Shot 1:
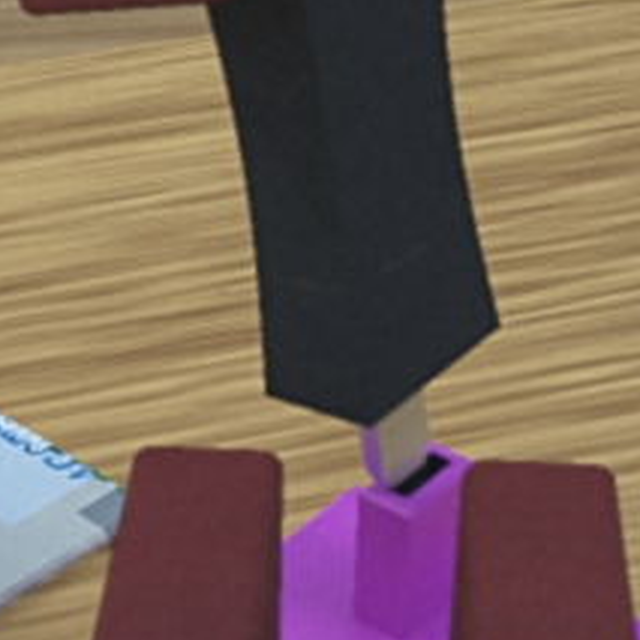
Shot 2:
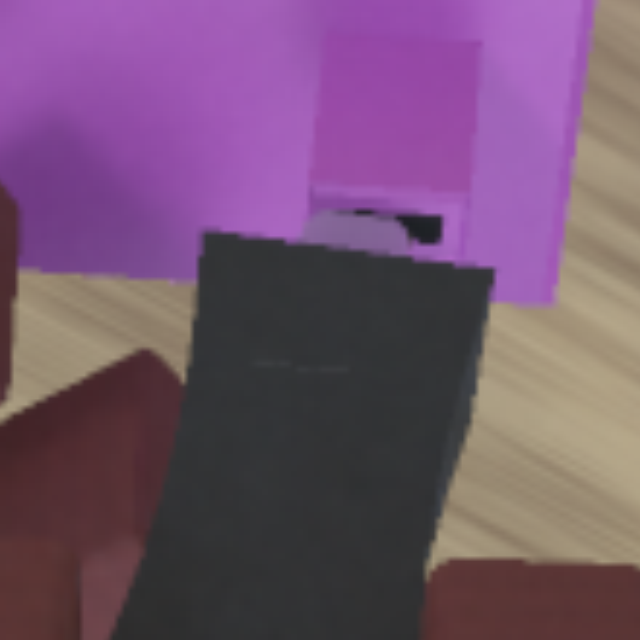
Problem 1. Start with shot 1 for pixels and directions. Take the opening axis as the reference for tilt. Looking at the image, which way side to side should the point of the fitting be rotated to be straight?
Left
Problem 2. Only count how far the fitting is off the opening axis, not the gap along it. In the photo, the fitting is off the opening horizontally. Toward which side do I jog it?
The right side
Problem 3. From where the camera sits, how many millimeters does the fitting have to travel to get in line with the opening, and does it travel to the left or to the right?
1.3 mm, to the right
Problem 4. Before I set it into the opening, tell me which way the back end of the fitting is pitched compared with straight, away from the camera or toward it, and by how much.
Away from the camera by 3°
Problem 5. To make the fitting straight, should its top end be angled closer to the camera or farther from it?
It should be angled closer to the camera.
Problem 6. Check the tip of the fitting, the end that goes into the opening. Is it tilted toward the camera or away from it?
Toward the camera
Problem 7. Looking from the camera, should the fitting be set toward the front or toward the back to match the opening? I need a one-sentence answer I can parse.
It should be set toward the back.
